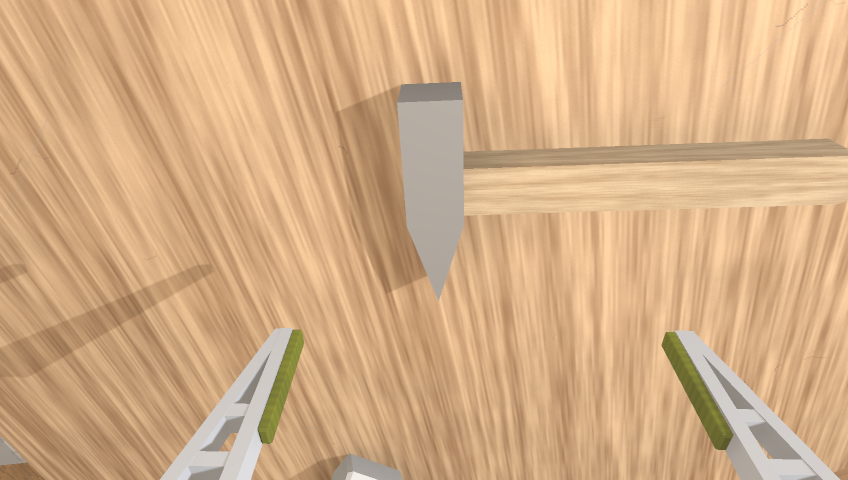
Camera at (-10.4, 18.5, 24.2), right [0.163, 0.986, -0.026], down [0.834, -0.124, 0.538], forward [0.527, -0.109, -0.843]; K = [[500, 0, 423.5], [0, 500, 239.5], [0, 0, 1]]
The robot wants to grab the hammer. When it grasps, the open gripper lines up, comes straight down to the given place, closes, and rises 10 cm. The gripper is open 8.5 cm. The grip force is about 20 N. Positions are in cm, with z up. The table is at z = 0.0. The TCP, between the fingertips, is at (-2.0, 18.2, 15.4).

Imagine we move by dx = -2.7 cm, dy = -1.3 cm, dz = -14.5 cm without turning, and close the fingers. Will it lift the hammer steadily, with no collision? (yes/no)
no

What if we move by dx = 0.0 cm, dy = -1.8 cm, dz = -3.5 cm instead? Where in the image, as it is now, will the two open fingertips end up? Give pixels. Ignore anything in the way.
(272, 259) and (554, 260)

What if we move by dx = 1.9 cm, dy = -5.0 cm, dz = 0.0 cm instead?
(146, 406) and (460, 409)

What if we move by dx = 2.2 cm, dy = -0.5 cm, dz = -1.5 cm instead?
(320, 356) and (616, 358)

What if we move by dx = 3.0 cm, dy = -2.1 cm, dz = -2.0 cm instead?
(281, 368) and (557, 370)

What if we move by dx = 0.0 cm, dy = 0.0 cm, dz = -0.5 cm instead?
(308, 322) and (655, 324)

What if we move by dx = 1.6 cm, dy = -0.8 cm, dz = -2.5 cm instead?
(310, 317) and (596, 319)
